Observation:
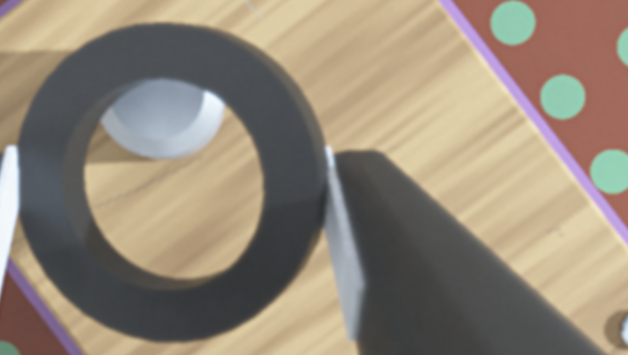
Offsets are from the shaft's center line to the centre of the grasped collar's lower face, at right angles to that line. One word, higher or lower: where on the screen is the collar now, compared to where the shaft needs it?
lower
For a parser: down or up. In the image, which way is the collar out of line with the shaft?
down
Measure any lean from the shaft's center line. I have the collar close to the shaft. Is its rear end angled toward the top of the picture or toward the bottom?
Bottom
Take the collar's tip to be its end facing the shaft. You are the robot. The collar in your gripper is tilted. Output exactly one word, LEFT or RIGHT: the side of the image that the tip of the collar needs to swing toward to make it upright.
LEFT
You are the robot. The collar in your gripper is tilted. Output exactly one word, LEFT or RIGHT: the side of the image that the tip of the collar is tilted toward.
RIGHT
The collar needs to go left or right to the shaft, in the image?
Left
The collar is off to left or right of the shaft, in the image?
Right
